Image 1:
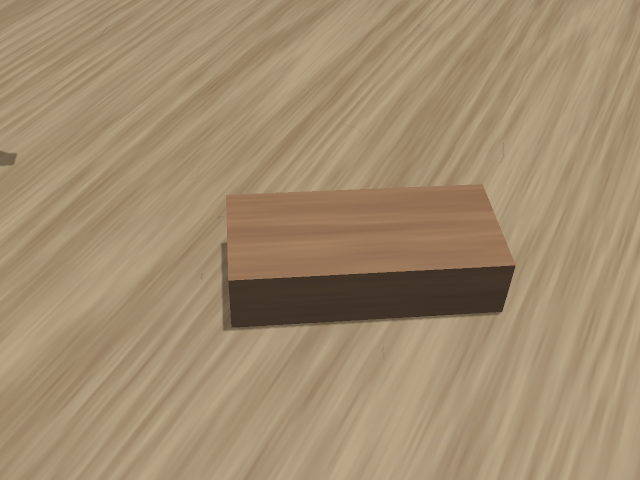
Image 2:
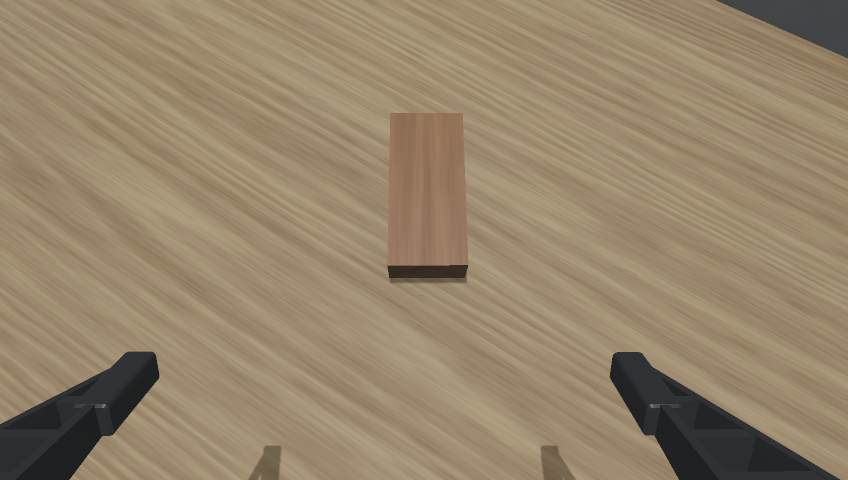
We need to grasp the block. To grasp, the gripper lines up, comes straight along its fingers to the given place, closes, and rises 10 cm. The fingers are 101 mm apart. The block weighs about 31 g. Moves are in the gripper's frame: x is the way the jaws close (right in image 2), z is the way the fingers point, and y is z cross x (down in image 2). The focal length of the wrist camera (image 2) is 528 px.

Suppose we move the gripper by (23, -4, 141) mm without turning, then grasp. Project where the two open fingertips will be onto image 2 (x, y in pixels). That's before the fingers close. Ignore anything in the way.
(345, 195) and (557, 196)

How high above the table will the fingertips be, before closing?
10 mm

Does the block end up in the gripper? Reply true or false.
true
